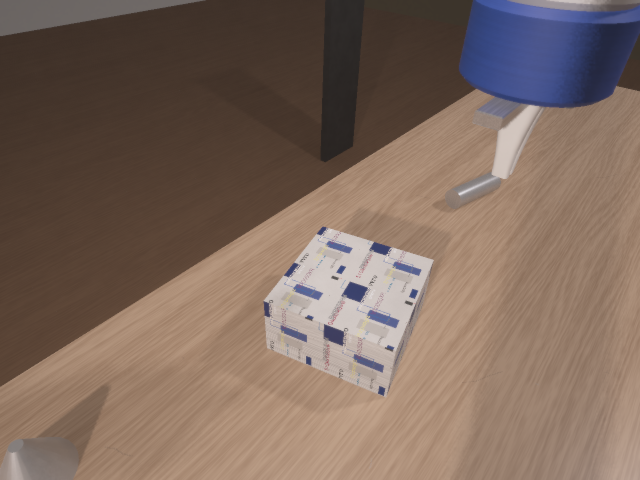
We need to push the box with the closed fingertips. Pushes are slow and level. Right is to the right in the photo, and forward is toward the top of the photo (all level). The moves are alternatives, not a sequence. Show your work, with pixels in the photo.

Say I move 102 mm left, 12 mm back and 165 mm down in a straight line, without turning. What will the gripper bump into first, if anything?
Path of the gripper's tip: (501, 174) to (314, 366)
Height above the table: 161 mm to -4 mm
After 127 mm, a finger hits the box at (363, 309).
Answer: The box

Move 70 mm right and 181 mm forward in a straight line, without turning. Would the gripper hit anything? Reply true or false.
Path of the gripper's tip: (501, 174) to (515, 71)
Height above the table: 161 mm to 161 mm
Nothing is in the way.
Answer: false

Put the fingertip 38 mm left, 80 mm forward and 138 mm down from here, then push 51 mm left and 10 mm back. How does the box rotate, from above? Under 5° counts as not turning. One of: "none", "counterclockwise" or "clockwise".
Center of mass: (351, 303)
Path: (387, 262) to (330, 269)
Looking along the push, its line passes 46 mm right of the center of mass.
Pushing on the right turns it counterclockwise.
Answer: counterclockwise

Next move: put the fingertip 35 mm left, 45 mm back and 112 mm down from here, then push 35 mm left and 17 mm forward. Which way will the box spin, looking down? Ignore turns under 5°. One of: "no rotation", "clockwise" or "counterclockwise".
Center of mass: (351, 303)
Path: (421, 361) to (364, 340)
Looking along the push, its line passes 47 mm left of the center of mass.
Pushing on the left turns it clockwise.
Answer: clockwise

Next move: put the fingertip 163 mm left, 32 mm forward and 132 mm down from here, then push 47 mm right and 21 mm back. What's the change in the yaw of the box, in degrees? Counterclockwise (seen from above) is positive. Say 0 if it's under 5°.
Center of mass: (351, 303)
Path: (238, 293) to (296, 314)
Looking along the push, its line passes 31 mm right of the center of mass.
Pushing on the right turns it counterclockwise.
Answer: 10

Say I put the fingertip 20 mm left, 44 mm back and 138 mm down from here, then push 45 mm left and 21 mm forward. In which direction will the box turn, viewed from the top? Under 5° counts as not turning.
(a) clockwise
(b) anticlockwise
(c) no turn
Center of mass: (351, 303)
Path: (436, 383) to (368, 357)
Looking along the push, its line passes 40 mm left of the center of mass.
Pushing on the left turns it clockwise.
Answer: a
